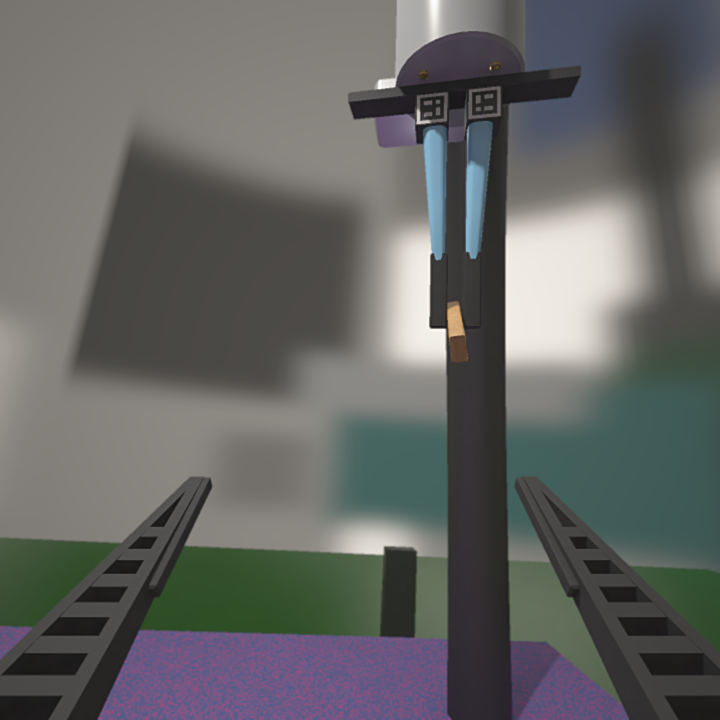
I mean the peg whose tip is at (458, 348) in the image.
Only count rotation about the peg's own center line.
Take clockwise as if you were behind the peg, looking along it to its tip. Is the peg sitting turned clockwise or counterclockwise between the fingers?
clockwise
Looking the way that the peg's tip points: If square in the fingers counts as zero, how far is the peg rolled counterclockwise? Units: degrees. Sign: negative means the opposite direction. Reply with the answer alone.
-8
